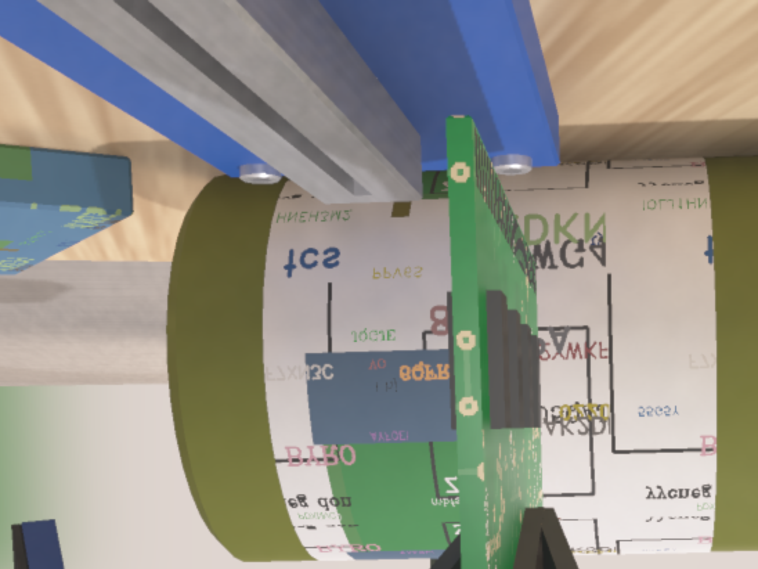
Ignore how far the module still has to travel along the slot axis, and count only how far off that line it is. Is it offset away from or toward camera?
Away

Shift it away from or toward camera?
Toward

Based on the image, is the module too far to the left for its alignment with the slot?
No
